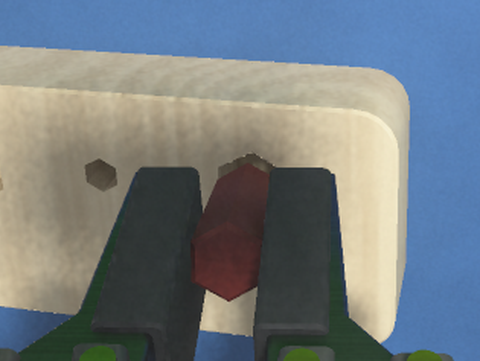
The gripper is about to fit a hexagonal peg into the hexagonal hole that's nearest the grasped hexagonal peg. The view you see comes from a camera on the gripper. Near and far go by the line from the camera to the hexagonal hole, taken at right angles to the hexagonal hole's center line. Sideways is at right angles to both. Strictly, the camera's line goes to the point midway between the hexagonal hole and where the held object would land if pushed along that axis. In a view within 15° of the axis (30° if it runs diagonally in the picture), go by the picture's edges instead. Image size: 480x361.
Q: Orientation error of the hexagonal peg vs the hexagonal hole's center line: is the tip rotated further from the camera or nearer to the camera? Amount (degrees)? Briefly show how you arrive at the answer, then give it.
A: Tip at [248, 195]
30 mm back along its center line: [229, 257]
If it were straight, that would be at [198, 291]
The difference has a component of 39.5 px nearer to the camera
At about 5.05 px/mm, that's 39.5 / 5.05 = 7.8 mm
Its tail end leans asin(7.8 / 30) = 15° that way, so its tip points further from the camera
Final answer: Further, 15°
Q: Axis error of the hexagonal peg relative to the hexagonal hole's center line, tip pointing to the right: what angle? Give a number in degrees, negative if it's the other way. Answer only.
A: -4
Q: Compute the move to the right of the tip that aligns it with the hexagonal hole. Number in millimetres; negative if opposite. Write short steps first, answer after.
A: Tip at [248, 195], hexagonal hole at [253, 188]
Gap along the axis ≈ 2.8 mm
Pushed straight in, it lands at [252, 187]
Its miss has a component of 1.2 px to the left
Scale that way ≈ 5.24 px/mm
Offset = 1.2 / 5.24 = 0.2 mm
Final answer: 0.2
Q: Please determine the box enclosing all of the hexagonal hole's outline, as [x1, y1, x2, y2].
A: [219, 155, 287, 220]
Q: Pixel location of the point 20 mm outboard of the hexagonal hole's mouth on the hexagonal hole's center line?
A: [223, 247]
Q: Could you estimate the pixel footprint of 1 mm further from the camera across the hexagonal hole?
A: 4.4
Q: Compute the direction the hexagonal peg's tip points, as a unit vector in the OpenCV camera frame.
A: [0.02, -0.19, 0.98]
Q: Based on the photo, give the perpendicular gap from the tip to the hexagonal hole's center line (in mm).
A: 0.3 mm
